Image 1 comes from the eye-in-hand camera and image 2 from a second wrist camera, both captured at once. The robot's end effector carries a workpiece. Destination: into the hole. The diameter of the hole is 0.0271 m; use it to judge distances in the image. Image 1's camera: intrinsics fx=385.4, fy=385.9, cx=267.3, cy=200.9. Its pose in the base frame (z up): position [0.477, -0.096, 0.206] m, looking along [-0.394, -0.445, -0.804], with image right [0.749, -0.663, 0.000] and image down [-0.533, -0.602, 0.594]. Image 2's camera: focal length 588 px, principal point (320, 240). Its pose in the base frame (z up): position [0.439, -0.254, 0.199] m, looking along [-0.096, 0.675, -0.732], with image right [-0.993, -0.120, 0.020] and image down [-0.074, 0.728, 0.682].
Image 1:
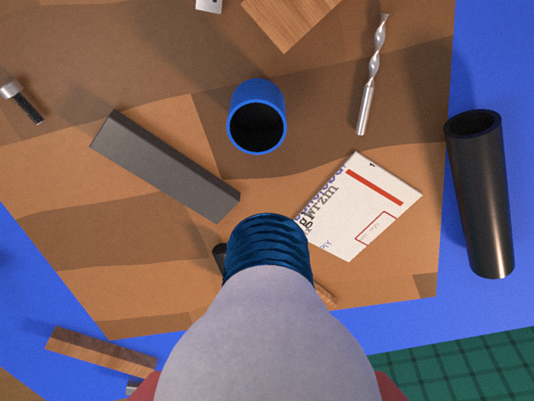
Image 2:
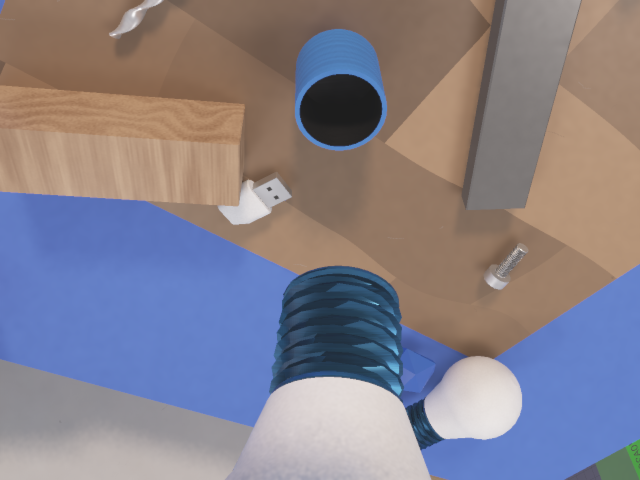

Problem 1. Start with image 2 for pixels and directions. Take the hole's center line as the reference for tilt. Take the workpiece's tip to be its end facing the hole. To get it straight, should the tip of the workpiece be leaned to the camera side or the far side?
Lean it 4° to the far side.
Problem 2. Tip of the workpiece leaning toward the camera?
Yes
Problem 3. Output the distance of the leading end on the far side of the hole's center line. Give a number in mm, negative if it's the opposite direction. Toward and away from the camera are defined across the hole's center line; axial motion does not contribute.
-4
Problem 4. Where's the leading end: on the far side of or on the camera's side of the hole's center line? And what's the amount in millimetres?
Camera's side, 4 mm
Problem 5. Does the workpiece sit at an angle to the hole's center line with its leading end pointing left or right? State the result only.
Right
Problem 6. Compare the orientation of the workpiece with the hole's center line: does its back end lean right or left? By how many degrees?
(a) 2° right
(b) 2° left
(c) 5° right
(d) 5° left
d
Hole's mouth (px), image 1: (256, 128)
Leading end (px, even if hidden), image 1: (267, 244)
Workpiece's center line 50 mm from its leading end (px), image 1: (267, 388)
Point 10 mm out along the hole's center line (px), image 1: (256, 137)
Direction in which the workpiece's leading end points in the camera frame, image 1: [0.00, -0.50, 0.87]
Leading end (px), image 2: (341, 300)
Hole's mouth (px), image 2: (340, 111)
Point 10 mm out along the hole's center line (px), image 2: (342, 128)
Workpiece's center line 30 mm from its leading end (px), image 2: (334, 433)
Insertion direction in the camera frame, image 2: [-0.02, -0.68, 0.73]
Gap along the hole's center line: 85 mm
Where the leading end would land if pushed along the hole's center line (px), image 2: (329, 101)
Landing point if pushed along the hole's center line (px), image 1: (267, 127)
